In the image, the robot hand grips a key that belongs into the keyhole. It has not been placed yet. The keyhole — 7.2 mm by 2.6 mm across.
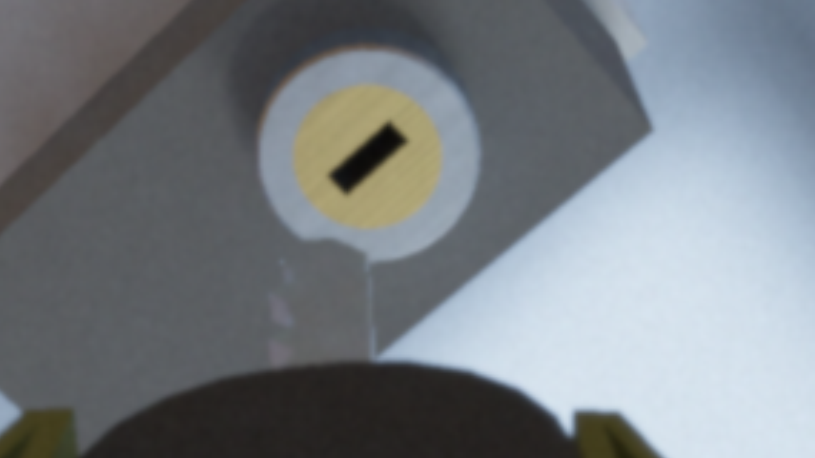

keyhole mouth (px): (367, 158)
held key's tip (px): (320, 250)
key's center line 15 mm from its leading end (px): (319, 354)
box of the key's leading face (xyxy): [304, 237, 335, 264]
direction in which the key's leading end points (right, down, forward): [-0.03, -0.55, 0.84]
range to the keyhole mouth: 14.4 cm
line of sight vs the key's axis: 25 degrees
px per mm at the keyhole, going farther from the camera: 11.6
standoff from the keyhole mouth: 27.9 mm
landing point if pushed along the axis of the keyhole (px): (331, 120)

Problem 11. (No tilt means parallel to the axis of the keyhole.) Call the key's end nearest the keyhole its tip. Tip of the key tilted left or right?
Left

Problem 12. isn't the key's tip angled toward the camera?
yes

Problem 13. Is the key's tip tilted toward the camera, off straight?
Yes.

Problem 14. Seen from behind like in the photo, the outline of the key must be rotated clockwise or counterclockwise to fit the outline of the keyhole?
counterclockwise

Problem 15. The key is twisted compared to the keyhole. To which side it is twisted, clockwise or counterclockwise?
Clockwise

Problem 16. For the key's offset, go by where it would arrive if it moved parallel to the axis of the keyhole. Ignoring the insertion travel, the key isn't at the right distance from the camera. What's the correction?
Move it farther from the camera.

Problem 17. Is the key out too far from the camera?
No

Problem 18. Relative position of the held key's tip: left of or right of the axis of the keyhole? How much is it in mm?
3.2 mm left
